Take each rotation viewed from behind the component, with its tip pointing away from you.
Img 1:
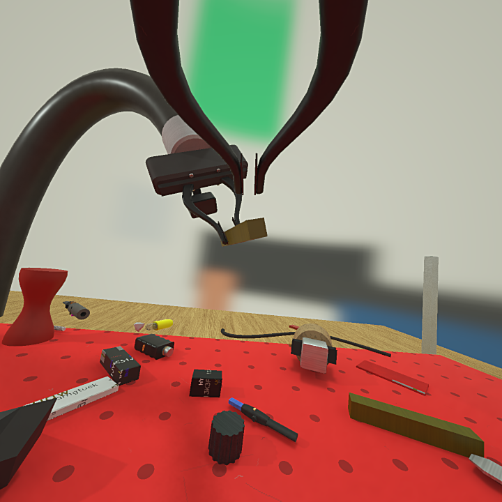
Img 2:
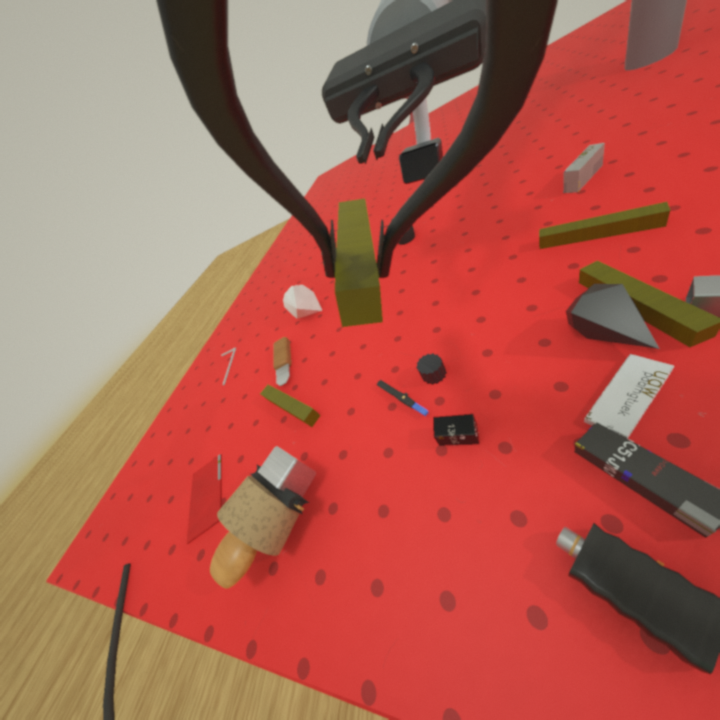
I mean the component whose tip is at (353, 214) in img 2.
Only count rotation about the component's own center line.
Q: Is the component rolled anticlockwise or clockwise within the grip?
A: anticlockwise
